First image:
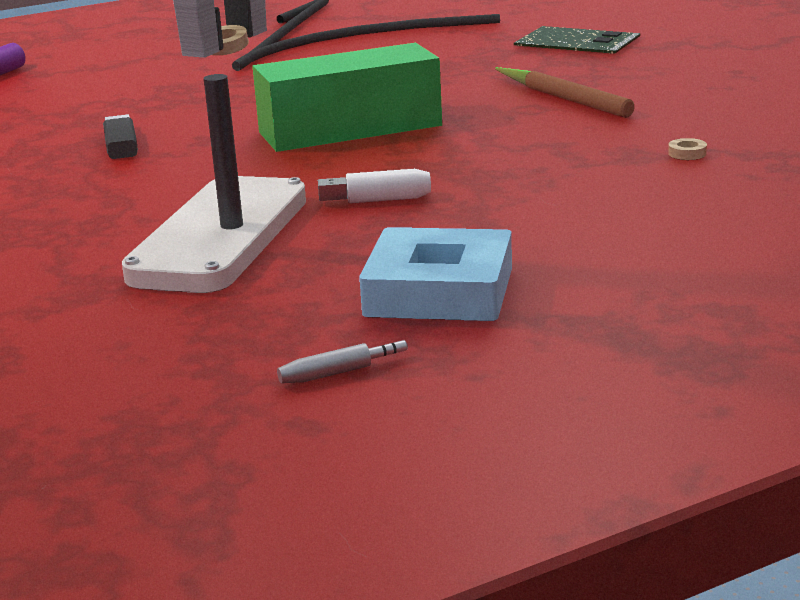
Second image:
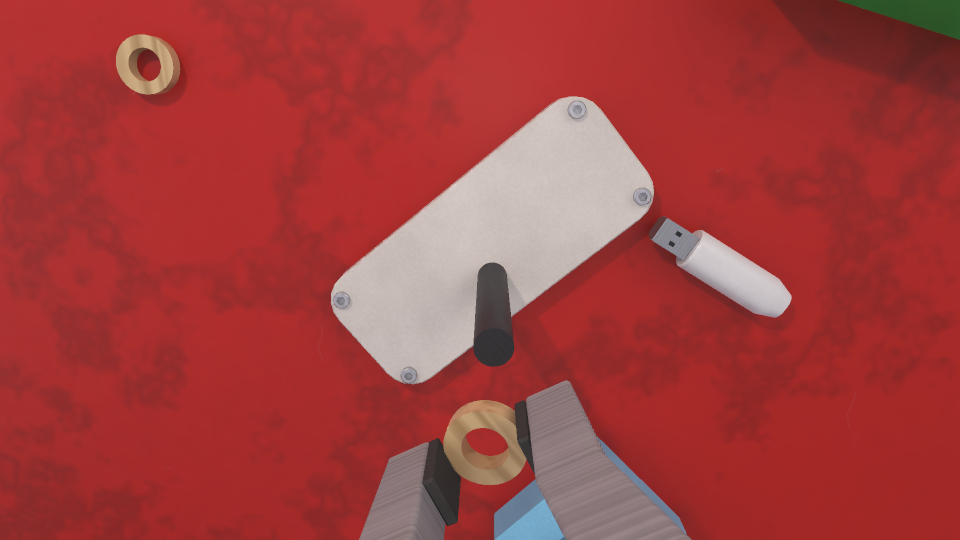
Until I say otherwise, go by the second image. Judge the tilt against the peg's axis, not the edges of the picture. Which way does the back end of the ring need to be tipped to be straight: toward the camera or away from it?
The back end needs to be tipped toward the camera.
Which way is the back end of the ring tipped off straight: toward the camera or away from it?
The back end is tipped away from the camera.
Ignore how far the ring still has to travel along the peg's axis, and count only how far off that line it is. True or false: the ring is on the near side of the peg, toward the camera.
False
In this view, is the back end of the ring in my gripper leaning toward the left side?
Yes
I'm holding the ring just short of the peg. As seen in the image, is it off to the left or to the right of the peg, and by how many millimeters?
To the left, 1.3 mm
